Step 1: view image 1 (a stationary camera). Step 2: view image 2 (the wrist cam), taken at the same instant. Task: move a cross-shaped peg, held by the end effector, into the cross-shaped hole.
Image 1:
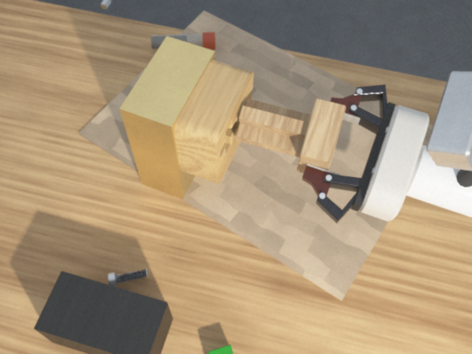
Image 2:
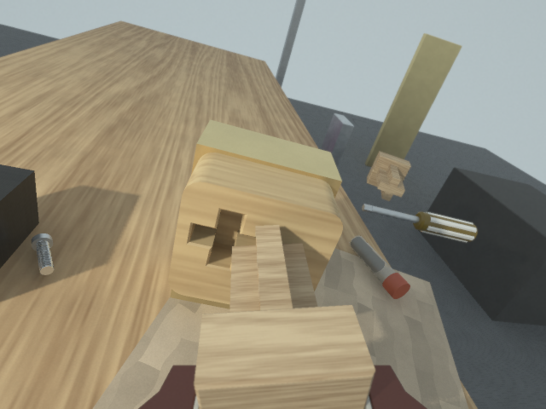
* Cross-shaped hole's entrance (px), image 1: x=228, y=138
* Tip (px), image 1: x=241, y=119
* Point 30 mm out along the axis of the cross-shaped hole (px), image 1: x=263, y=150
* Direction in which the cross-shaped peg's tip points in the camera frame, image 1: [-0.96, -0.26, 0.13]
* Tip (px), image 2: x=267, y=253
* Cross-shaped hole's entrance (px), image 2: x=225, y=241
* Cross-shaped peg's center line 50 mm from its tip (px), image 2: x=276, y=343
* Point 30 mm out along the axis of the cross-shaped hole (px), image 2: x=216, y=285
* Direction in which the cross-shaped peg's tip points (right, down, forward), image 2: [-0.08, -0.53, 0.84]
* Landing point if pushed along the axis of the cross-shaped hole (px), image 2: x=267, y=249
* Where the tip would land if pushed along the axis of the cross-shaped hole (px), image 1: x=238, y=118
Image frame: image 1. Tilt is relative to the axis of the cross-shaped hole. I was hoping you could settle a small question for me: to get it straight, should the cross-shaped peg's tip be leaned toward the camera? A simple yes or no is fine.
No
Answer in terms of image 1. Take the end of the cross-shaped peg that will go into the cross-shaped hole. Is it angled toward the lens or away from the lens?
Toward the lens
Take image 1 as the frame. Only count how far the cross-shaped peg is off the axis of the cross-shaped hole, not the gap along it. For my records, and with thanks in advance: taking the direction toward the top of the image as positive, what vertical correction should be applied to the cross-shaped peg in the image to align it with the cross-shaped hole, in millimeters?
-18.1 mm
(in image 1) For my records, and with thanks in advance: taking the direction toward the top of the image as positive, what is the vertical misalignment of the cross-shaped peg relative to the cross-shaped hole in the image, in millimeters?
+18.1 mm
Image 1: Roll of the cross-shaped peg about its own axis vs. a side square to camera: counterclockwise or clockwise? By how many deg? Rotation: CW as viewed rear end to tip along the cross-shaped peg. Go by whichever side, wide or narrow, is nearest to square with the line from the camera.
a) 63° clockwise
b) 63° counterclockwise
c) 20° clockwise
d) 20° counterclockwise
c
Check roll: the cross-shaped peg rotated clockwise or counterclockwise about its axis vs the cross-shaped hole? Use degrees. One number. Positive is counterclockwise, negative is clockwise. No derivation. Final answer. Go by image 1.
16
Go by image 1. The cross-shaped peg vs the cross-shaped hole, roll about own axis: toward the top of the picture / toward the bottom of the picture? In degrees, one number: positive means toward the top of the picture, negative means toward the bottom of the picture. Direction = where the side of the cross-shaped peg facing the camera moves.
-16
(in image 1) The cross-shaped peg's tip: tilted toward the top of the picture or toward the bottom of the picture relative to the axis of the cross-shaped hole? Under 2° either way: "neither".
Down
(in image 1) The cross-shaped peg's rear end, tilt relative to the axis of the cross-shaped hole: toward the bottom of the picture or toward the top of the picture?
Up
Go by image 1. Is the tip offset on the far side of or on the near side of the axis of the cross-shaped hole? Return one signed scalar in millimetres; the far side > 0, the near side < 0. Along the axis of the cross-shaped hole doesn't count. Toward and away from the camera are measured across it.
11.0
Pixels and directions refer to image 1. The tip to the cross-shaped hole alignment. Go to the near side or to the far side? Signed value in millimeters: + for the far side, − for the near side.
-11.0
